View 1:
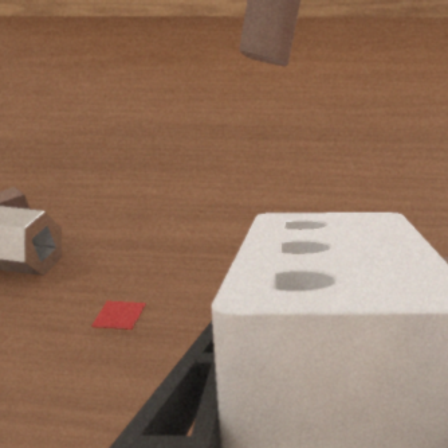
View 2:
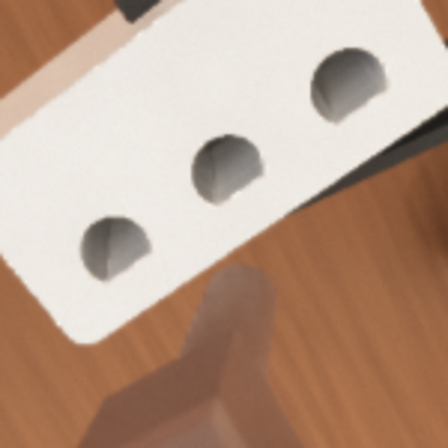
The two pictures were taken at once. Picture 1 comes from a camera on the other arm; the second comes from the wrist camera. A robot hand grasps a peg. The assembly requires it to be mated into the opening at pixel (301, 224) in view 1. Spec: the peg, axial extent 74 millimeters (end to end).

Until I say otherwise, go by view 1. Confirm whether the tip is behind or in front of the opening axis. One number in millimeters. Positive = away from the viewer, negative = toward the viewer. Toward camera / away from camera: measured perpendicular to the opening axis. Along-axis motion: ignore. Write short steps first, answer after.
View 1: tip at (259, 59), opening at (301, 224)
View 2: tip at (240, 300), opening at (115, 251)
Let g be the gap along the axis, d the offset away from view 1's camera, and s the offset to the right in view 1
s ≈ -6.8 mm
In view 1 it looks 25.6 mm out along the axis: 0.98 g + 0.18 d + 0.01 s = 25.6
In view 2 it looks 16.0 mm across the axis (right is positive): -0.74 d - 0.67 s = 16.0
Solving: g = 29.0 mm, d = -15.5 mm
Answer: -15.5
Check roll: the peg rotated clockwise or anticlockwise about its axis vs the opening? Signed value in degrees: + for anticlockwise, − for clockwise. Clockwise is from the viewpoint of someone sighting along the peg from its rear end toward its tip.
-5
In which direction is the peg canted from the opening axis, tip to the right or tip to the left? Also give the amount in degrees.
Left, 13°
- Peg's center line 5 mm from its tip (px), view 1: (265, 25)
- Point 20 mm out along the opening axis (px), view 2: (112, 304)
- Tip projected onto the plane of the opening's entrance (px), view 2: (227, 222)
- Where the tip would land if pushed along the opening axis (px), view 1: (265, 241)
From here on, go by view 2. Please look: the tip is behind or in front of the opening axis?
In front
